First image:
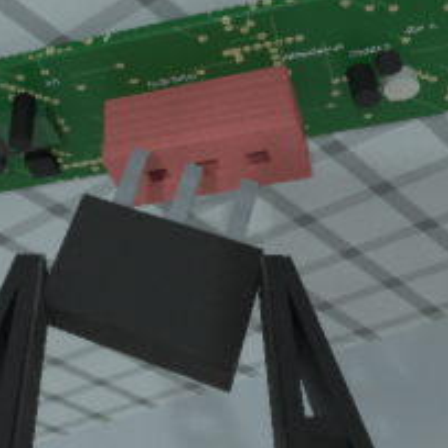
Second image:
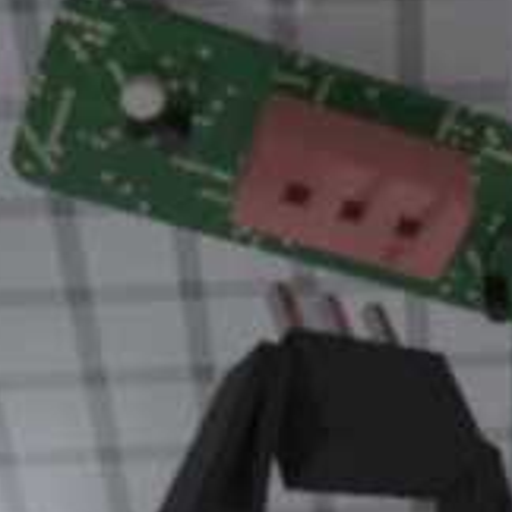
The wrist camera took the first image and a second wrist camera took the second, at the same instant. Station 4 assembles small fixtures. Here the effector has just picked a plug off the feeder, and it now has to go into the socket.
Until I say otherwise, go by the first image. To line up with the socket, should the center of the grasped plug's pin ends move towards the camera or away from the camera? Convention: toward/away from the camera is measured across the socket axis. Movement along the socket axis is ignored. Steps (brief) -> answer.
The first image: leading end at (195, 168), socket at (208, 168)
The second image: leading end at (325, 299), socket at (353, 213)
Let g be the gap along the axis, d the offset away from the first image's camera, and s the offset to the right in the first image
s ≈ -2.0 mm
In the first image it looks -0.1 mm out along the axis: 0.83 g + 0.56 d = -0.1
In the second image it looks 11.3 mm out along the axis: 0.62 g - 0.67 d - 0.39 s = 11.3
Solving: g = 6.4 mm, d = -9.7 mm
Final answer: away
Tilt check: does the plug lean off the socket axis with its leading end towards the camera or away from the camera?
towards
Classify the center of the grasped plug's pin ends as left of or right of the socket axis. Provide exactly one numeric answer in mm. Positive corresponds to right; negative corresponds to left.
-2.0
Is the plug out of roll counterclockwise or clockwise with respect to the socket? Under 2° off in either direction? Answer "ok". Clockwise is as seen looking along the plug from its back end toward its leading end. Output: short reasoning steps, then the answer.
Across its leading end, its midline runs from (134, 151) to (258, 187)
Matched to the socket, that would run from (137, 159) to (257, 178)
So it's rolled about 14° clockwise
Final answer: clockwise
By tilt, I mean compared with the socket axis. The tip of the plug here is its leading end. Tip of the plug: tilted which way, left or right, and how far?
21° to the right
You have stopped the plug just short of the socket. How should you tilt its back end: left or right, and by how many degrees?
Right, 21°
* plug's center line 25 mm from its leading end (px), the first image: (136, 336)
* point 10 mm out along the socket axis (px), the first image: (213, 225)
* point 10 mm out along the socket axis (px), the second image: (351, 263)
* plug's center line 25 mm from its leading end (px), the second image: (389, 462)
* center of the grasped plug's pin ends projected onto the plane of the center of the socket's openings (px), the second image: (327, 266)
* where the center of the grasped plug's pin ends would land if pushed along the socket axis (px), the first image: (192, 132)
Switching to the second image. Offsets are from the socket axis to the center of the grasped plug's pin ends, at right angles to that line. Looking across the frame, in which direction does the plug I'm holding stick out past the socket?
To the left.
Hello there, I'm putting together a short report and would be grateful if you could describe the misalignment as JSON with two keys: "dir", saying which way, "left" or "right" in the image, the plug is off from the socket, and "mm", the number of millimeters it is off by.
{"dir": "left", "mm": 3.0}
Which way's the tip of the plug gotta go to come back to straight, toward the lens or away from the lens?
Away
